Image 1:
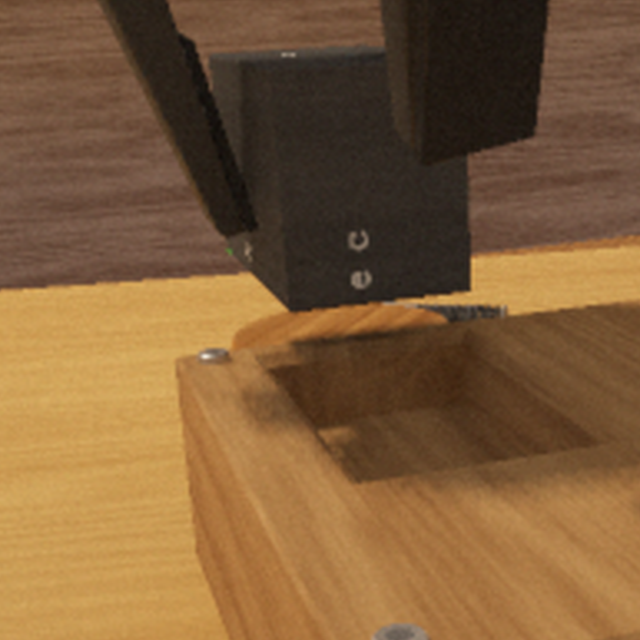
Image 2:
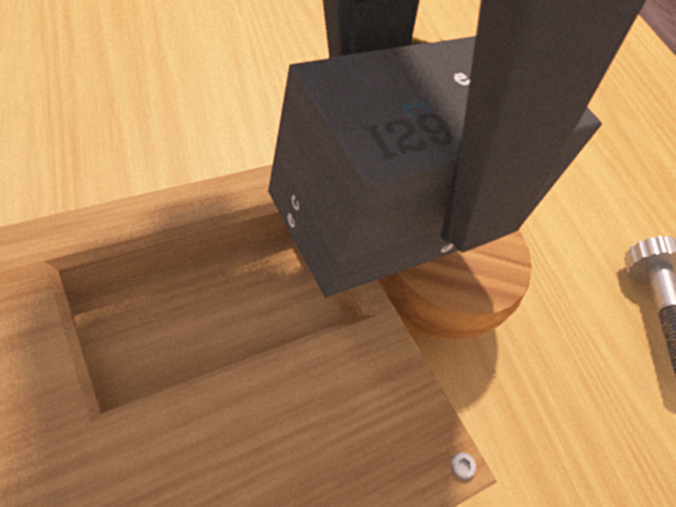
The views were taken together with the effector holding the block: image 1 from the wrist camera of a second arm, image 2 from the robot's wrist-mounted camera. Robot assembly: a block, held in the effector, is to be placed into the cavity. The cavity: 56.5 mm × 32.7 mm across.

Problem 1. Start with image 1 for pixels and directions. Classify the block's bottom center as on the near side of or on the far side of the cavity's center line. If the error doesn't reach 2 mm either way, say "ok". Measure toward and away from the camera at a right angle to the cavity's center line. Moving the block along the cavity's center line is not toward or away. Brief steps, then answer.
Image 1: bottom at [338, 270], cavity at [420, 392]
Image 2: bottom at [397, 212], cavity at [217, 289]
Let g be the gap along the axis, d the offset away from image 1's camera, and s the offset to the right in image 1
s ≈ -11.6 mm
In image 1 it looks 21.4 mm out along the axis: 0.95 g + 0.3 d + 0.01 s = 21.4
In image 2 it looks 39.5 mm across the axis (right is positive): 0.99 d + 0.15 s = 39.5
Solving: g = 9.5 mm, d = 41.7 mm
Answer: far side
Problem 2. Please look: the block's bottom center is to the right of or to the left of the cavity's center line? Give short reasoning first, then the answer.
Bottom at [338, 270], cavity at [420, 392]
Gap along the axis ≈ 9.3 mm
Pushed straight in, it lands at [341, 323]
Its miss has a component of 73.8 px left
Scale that way ≈ 6.35 px/mm
Offset = 73.8 / 6.35 = 11.6 mm
Answer: left
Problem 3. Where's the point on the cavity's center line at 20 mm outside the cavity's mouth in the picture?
[414, 252]
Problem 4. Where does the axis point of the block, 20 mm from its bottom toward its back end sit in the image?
[330, 150]
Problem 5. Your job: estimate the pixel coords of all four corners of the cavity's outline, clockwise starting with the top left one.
[266, 356], [460, 331], [614, 437], [363, 476]
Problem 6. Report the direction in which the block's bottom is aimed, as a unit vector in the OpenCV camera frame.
[0.04, 0.94, 0.34]
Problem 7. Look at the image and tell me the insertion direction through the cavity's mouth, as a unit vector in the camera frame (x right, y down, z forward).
[0.04, 0.94, 0.34]
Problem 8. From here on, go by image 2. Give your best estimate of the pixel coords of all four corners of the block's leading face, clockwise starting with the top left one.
[270, 193], [452, 147], [515, 230], [325, 296]
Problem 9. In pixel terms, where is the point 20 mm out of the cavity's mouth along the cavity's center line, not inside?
[220, 235]
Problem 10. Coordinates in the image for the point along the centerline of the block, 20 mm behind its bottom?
[426, 152]
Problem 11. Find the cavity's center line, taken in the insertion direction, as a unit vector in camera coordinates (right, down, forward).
[-0.21, 0.55, 0.81]
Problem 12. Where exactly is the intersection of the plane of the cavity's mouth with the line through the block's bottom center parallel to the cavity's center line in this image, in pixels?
[386, 235]
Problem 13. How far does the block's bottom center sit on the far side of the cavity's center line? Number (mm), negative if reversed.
27.6
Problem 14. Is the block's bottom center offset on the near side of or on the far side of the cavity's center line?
far side
